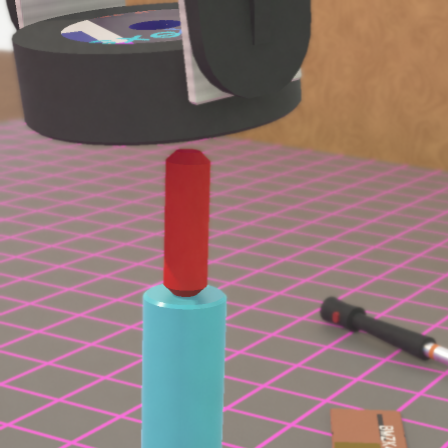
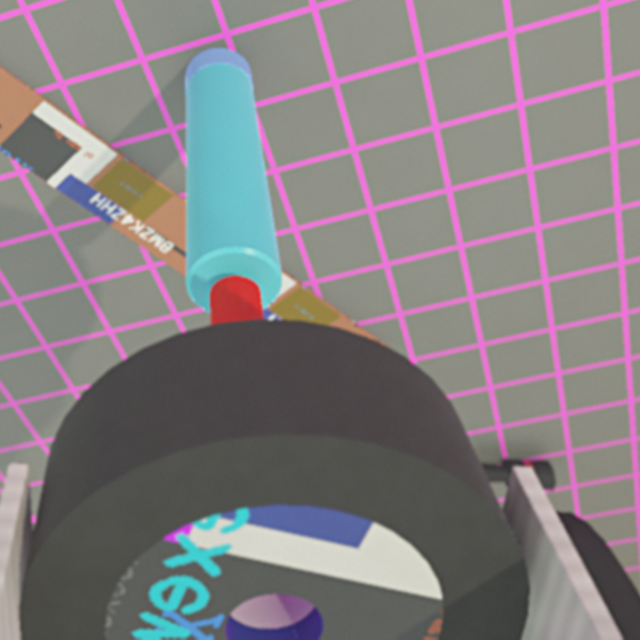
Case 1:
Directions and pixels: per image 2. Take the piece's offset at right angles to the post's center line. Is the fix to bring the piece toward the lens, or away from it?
Away from the lens, 5 mm.

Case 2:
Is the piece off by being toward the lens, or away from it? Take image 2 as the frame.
Toward the lens, 5 mm.

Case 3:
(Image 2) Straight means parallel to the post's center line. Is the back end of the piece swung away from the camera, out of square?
No

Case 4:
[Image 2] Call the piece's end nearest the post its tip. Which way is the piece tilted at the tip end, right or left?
Left

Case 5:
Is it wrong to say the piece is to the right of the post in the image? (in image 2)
No

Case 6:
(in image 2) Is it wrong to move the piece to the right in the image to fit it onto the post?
Yes

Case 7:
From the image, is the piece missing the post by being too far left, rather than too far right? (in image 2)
No
